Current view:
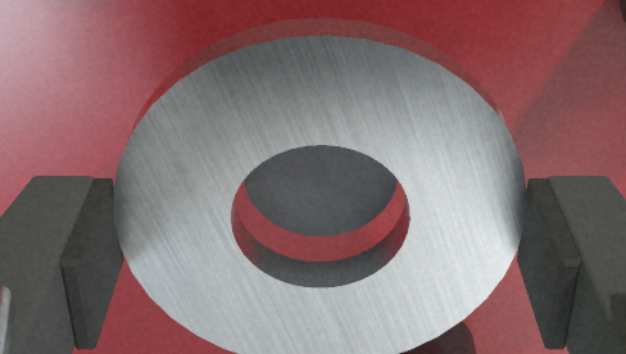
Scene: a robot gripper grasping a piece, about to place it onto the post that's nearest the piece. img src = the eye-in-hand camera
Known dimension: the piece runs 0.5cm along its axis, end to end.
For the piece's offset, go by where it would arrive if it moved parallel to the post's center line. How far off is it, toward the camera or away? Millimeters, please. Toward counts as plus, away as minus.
-1.8 mm
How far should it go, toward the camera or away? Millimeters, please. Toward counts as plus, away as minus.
+1.8 mm
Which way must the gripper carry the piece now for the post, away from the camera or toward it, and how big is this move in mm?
Toward the camera, 1.8 mm.
